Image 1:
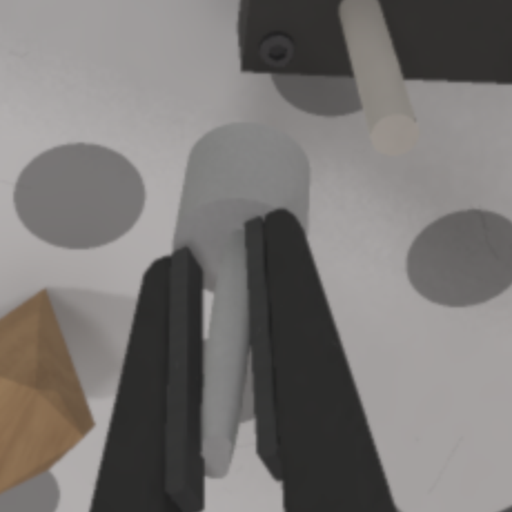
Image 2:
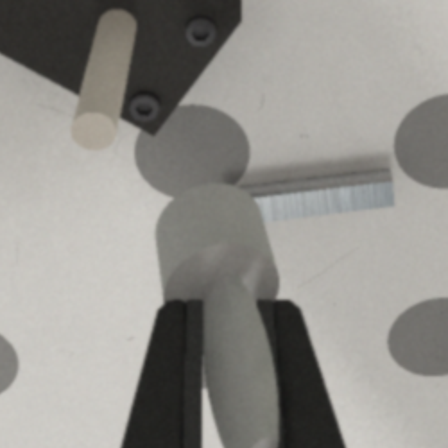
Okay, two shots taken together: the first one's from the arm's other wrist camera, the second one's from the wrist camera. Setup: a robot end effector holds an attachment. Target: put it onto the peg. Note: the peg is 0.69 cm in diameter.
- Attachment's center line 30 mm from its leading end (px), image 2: (242, 390)
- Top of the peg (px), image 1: (395, 135)
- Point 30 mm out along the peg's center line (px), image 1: (442, 300)
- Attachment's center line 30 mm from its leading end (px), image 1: (225, 372)
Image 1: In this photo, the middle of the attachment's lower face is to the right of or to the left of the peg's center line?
Left
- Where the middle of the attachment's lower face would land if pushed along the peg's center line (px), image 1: (245, 130)
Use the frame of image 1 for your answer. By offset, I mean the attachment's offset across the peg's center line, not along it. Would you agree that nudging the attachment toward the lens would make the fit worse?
Yes
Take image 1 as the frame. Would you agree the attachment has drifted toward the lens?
Yes
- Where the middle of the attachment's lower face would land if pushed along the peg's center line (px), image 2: (210, 192)
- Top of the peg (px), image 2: (93, 131)
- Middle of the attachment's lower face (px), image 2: (208, 226)
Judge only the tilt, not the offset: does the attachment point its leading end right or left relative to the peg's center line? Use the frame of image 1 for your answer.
Right
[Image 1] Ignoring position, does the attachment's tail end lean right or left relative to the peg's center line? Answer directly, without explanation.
Left
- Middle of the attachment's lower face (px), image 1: (248, 169)
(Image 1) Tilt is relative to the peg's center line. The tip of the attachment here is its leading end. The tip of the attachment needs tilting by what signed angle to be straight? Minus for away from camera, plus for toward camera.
-3°
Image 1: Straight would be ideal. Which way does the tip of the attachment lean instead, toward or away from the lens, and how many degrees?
Toward the lens, 3°
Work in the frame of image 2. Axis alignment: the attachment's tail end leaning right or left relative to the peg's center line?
Right
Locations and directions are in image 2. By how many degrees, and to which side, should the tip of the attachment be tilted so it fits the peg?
9° to the right
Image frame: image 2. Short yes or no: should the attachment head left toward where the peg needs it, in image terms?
Yes
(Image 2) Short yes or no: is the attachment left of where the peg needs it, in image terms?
No
